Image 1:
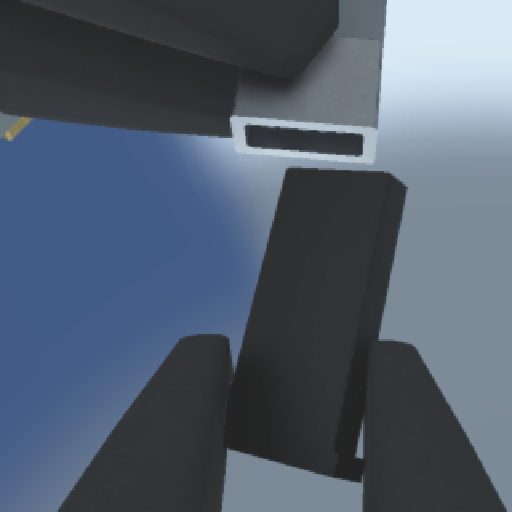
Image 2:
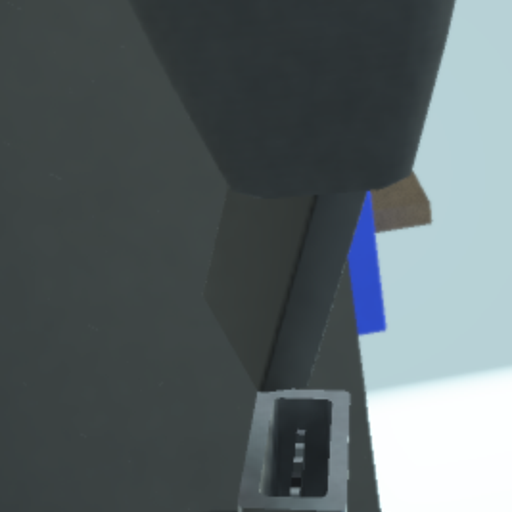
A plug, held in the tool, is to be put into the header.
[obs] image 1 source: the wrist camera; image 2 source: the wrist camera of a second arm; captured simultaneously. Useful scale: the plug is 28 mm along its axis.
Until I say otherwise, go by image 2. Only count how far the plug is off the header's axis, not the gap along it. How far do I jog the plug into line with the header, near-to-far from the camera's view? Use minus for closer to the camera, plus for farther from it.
-5.6 mm
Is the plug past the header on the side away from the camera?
Yes
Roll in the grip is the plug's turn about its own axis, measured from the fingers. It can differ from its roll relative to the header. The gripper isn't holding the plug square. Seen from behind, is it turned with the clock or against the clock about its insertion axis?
It's turned against the clock.
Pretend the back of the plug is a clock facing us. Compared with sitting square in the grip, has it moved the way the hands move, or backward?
It has moved backward, 31°.
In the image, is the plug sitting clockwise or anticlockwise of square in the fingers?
anticlockwise
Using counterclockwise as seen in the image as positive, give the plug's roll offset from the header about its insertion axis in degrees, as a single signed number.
29
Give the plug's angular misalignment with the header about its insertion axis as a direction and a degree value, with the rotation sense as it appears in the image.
anticlockwise 29 deg
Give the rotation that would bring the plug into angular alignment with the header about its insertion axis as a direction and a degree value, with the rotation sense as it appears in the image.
clockwise 29 deg
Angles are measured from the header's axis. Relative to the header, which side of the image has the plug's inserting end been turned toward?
Left
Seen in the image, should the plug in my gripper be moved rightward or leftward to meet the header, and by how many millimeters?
Rightward, 3.7 mm
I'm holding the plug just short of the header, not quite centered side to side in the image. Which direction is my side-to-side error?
Leftward.
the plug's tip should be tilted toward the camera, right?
yes
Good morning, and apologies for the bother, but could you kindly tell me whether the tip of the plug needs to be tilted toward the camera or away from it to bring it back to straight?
Toward
